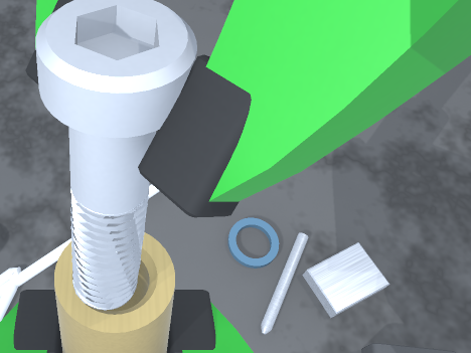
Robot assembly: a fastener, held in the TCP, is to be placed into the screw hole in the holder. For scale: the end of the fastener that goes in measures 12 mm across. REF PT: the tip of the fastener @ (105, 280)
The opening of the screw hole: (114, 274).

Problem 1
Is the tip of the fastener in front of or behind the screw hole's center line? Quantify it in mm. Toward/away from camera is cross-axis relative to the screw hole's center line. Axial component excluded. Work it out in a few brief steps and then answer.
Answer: Tip at (105, 280), screw hole at (114, 274)
Gap along the axis ≈ 0.5 mm
Pushed straight in, it lands at (105, 282)
Its miss has a component of 7.7 px toward the viewer
Scale that way ≈ 4.81 px/mm
Offset = 7.7 / 4.81 = 1.6 mm
Final answer: in front, 1.6 mm
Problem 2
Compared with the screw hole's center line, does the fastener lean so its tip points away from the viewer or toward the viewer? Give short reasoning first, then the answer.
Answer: Tip at (105, 280)
50 mm back along its center line: (115, 70)
If it were straight, that would be at (100, 57)
The difference has a component of 12.8 px toward the viewer
At about 4.76 px/mm, that's 12.8 / 4.76 = 2.7 mm
Its rear end leans asin(2.7 / 50) = 3° that way, so its tip points away from the viewer
Final answer: away
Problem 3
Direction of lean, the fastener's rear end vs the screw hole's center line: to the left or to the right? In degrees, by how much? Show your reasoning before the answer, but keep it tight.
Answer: Tip at (105, 280)
50 mm back along its center line: (115, 70)
If it were straight, that would be at (100, 57)
The difference has a component of 14.2 px to the right
At about 8.13 px/mm, that's 14.2 / 8.13 = 1.7 mm
Its rear end leans asin(1.7 / 50) = 2° that way, so its tip points to the left
Final answer: right, 2°
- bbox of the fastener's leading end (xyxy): [73, 253, 136, 310]
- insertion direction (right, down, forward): [0.00, 0.77, 0.64]
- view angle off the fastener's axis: 29°
